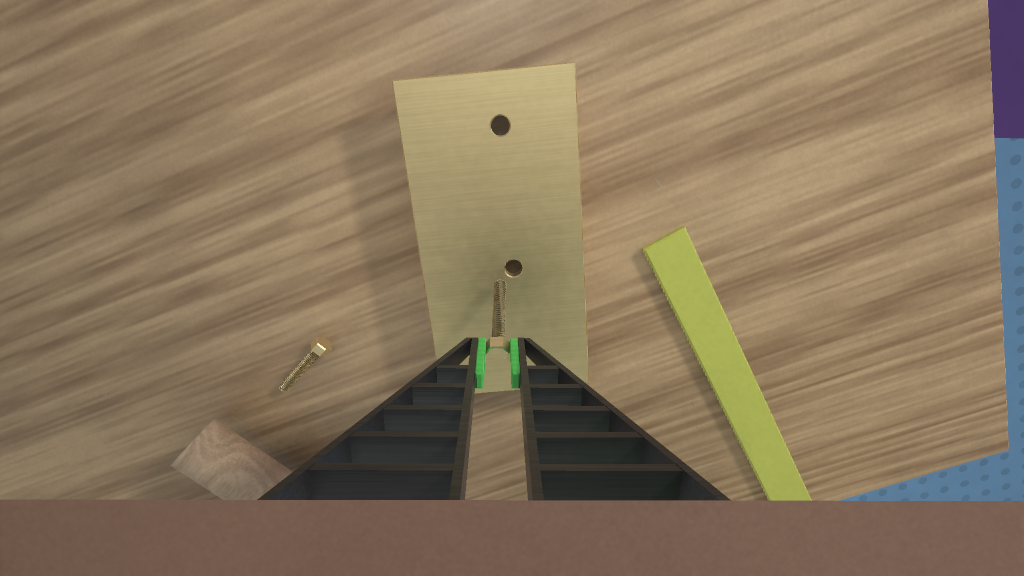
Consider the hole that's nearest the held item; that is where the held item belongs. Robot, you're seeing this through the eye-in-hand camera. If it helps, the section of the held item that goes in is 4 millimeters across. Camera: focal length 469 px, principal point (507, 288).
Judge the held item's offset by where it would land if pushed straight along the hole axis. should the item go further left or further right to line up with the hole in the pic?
further right

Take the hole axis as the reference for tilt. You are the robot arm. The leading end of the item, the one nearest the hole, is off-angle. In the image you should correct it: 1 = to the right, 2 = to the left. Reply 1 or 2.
2

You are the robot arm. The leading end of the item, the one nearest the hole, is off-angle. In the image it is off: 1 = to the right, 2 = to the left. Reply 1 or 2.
1

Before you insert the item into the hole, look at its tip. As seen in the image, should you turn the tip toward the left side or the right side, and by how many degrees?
The left side, 3 degrees

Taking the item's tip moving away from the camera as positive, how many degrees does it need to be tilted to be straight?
32°

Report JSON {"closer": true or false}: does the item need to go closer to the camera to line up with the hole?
{"closer": true}

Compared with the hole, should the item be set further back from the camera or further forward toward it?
Further forward
